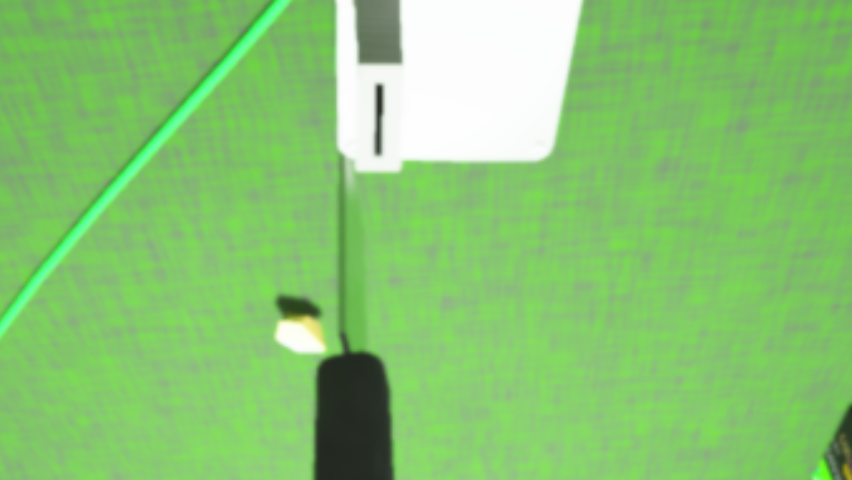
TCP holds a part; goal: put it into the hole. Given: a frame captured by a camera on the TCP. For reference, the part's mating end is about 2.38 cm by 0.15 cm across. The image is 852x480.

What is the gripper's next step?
Swing the part's tail end 7° away from the viewer, pivoting on its tip. Twist it 12° clockwise, as seen from its tail end. Shift the part 7.3 mm to the right and 4.4 mm away from the viewer. Then push it straight in.

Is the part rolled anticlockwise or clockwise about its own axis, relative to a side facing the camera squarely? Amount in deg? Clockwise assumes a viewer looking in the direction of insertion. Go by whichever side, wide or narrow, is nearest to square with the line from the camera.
Anticlockwise, 11°

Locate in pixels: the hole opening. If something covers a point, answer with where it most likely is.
(378, 120)

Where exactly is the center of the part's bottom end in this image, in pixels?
(351, 175)

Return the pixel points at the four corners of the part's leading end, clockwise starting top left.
(346, 160), (349, 159), (356, 190), (353, 190)

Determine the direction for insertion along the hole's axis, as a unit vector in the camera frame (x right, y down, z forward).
[-0.01, -0.78, 0.62]

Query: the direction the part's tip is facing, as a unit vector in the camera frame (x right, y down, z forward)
[-0.02, -0.70, 0.72]

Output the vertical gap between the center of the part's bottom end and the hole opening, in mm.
28.3 mm

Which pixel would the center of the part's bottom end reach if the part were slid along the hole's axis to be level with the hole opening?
(352, 107)

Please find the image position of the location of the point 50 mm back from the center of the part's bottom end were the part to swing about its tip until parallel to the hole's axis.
(350, 321)
